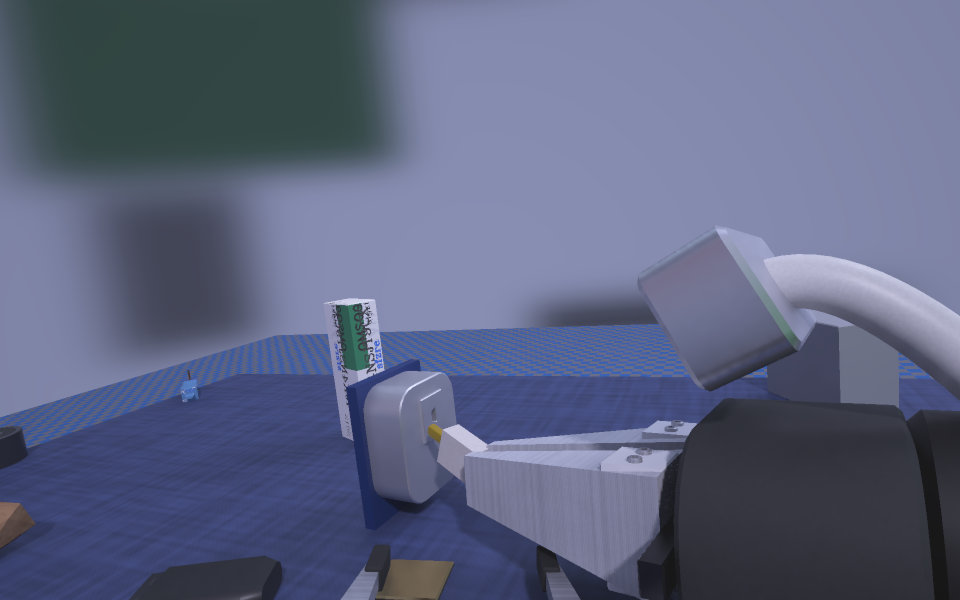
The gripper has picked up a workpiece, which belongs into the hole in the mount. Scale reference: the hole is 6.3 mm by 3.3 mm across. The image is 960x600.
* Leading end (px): [429, 429]
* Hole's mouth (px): [434, 415]
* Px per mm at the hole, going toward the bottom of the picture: 2.3
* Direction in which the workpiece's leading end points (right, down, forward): [-0.69, -0.32, 0.65]
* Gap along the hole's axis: 5 mm
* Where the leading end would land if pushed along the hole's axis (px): [419, 428]
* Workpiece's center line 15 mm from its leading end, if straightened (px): [460, 432]
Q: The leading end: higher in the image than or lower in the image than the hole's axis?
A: Lower
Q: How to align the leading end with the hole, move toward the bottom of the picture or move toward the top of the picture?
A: Up
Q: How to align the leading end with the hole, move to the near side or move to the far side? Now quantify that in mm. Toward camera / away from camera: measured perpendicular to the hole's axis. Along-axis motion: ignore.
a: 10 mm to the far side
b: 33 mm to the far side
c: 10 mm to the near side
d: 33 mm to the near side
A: a
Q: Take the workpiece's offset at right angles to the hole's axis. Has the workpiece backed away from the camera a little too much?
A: No
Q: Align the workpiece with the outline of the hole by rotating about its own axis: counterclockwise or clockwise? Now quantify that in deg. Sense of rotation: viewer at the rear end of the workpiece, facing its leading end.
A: Hard to tell from this view: somewhere between 9° clockwise and 24° counterclockwise. I'd look again from closer, or from another side.
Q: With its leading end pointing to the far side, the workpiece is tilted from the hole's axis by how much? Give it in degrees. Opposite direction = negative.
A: 9
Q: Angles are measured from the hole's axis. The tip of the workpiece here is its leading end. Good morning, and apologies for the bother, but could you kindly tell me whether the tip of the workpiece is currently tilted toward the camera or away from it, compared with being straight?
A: Away
